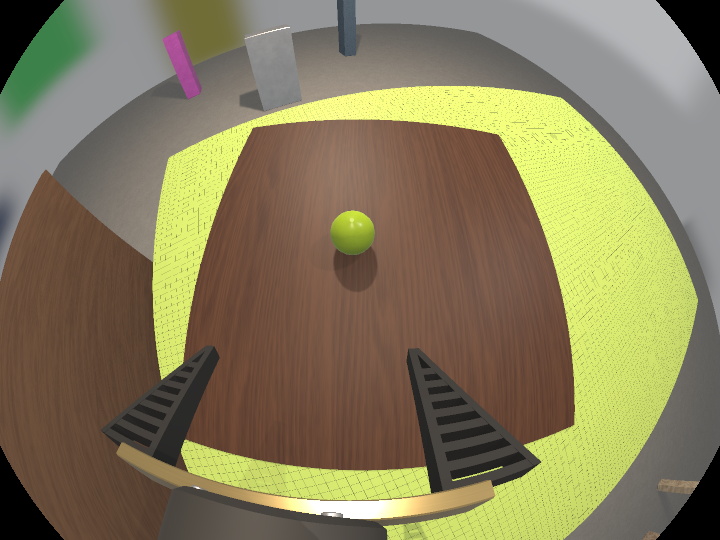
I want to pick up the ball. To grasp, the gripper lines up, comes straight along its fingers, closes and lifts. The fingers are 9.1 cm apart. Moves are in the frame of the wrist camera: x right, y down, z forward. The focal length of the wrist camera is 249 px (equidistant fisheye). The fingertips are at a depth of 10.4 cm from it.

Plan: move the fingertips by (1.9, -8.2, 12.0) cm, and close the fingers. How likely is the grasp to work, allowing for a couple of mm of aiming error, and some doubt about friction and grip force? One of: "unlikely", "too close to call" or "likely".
too close to call

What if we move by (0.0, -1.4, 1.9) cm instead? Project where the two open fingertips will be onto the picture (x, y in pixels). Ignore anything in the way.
(232, 318) and (401, 317)

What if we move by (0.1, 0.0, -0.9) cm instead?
(208, 357) and (412, 362)

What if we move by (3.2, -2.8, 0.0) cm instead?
(273, 298) and (476, 292)

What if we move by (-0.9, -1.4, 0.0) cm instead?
(199, 323) and (387, 326)
